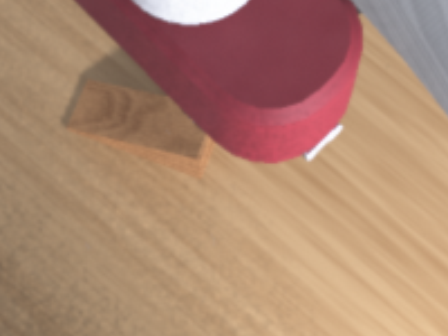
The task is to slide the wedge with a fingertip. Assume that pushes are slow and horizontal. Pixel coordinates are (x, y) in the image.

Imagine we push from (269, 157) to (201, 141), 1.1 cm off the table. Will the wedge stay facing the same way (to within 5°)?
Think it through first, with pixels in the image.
In the image, it goes mostly left.
The center of mass is at (161, 129).
The push's line passes through the center of mass.
Pushing left, through the center of mass, slides it with almost no turn.
Answer: Yes
